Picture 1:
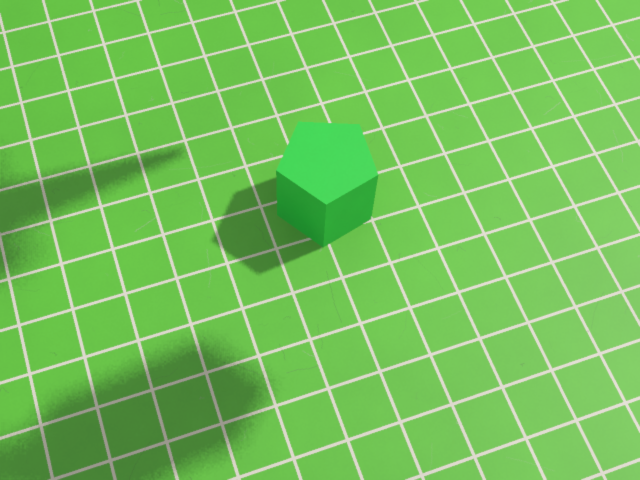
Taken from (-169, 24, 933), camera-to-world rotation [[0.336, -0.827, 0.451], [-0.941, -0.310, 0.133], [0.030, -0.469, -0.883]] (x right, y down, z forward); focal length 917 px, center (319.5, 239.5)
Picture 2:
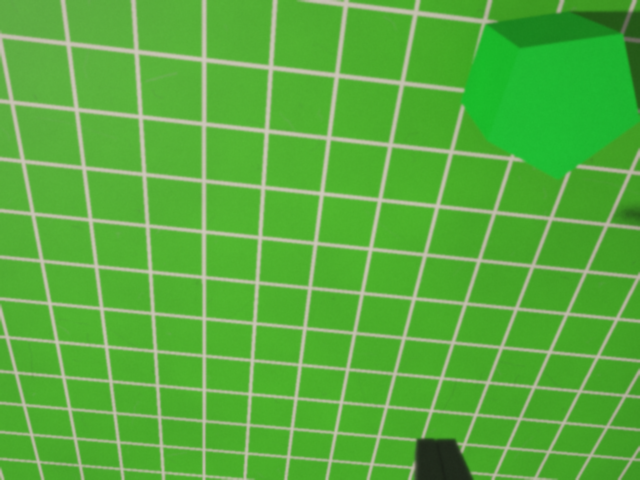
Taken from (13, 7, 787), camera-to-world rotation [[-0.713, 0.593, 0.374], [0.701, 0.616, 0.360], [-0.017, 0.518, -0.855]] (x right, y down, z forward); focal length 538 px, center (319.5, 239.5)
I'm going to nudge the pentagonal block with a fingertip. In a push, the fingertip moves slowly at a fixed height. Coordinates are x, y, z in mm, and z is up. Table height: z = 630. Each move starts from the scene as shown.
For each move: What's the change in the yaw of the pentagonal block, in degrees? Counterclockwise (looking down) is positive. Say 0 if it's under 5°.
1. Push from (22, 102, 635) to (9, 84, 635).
0
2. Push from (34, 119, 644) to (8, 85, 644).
0
